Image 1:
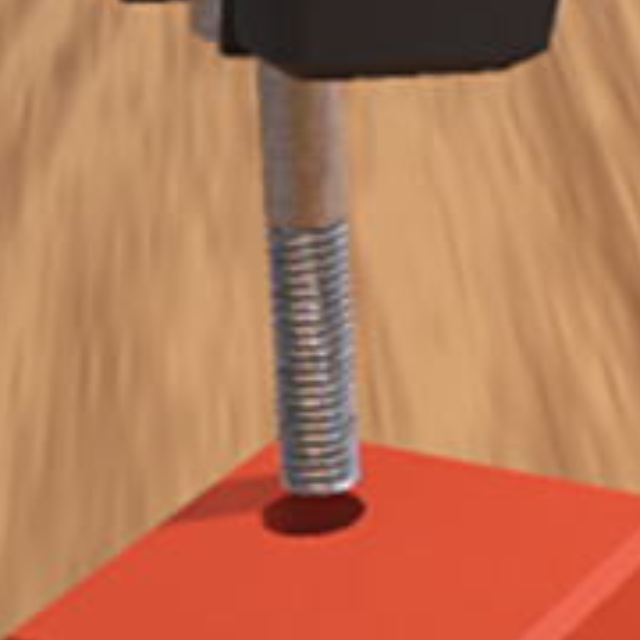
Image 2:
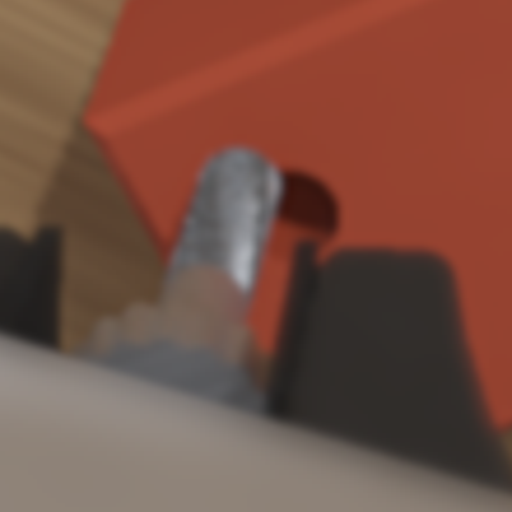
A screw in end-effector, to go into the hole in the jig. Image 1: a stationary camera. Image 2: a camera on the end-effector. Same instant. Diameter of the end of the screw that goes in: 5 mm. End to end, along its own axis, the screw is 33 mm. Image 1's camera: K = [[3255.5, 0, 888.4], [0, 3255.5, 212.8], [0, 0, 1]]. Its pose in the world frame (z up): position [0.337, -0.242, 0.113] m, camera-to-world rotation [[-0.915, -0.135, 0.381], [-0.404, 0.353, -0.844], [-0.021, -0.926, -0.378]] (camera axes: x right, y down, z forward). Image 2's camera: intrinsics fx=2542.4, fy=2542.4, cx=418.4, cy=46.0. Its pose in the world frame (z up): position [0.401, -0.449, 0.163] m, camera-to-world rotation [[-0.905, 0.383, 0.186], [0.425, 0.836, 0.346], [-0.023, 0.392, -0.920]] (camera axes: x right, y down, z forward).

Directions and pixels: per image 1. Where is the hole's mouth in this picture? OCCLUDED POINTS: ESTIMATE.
(312,512)
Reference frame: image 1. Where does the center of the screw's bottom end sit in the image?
(319,480)
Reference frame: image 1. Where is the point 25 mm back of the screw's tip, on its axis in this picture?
(298,93)
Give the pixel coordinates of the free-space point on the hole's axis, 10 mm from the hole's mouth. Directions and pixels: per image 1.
(297,363)
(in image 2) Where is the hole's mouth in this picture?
(289,215)
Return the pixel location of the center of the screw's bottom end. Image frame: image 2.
(239,182)
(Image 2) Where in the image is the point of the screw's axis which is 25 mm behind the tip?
(186,368)
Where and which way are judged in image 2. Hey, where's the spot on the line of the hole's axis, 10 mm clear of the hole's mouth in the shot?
(277,292)
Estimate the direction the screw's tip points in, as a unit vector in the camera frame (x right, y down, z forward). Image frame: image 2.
[0.05, -0.34, 0.94]
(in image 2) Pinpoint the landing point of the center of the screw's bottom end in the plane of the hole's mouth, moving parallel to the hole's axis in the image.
(240,180)
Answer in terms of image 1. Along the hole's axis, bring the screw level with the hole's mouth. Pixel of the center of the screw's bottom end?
(320,484)
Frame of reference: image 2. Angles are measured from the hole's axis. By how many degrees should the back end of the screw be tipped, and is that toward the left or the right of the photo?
1.9°, toward the right.
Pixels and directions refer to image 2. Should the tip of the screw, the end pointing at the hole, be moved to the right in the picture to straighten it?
No
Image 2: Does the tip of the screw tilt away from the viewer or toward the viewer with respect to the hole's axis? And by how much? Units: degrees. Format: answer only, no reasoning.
Away, 2.9 degrees
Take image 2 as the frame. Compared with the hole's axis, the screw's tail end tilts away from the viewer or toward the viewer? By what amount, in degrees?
Toward, 2.9 degrees
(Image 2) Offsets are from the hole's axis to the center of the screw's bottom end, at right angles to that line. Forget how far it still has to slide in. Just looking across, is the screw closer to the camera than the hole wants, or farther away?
closer
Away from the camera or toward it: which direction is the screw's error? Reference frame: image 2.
Toward the camera.
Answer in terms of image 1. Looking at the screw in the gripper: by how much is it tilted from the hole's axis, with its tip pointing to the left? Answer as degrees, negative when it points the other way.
+2.2
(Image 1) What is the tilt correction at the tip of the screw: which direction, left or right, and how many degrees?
Right, 2.2°
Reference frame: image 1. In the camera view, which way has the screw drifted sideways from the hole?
To the right
